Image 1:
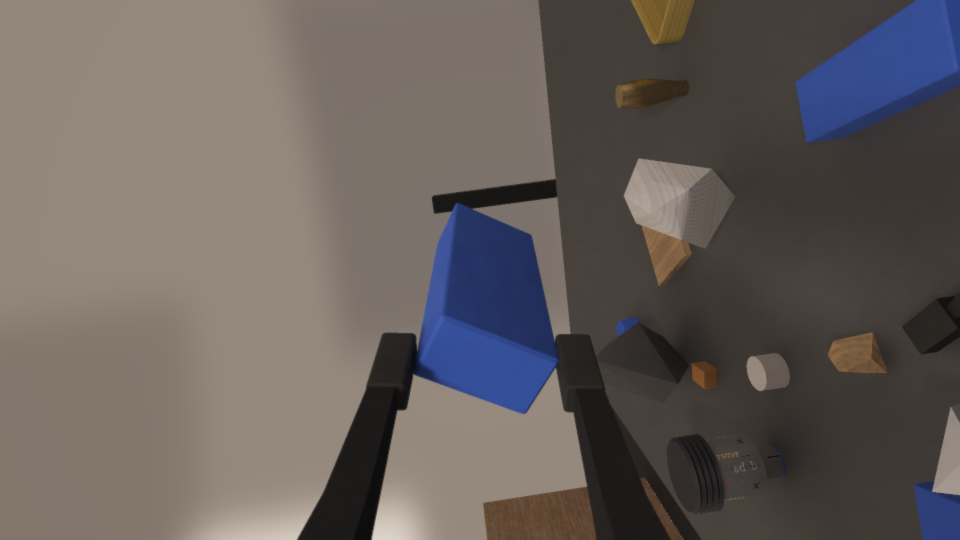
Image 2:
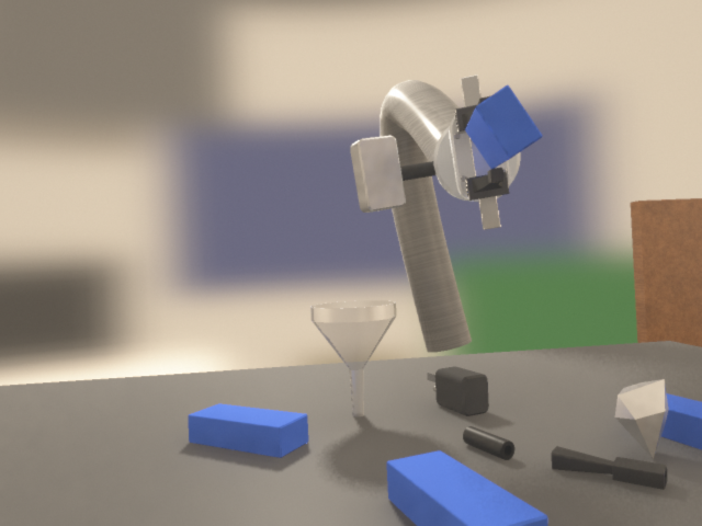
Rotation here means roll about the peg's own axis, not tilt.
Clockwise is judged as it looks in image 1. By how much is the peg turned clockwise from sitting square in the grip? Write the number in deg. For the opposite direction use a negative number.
24.6
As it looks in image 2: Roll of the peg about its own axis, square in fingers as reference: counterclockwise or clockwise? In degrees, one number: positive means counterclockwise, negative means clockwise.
24.6
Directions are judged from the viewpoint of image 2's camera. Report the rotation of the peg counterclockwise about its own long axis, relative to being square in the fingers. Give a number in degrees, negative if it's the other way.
24.6
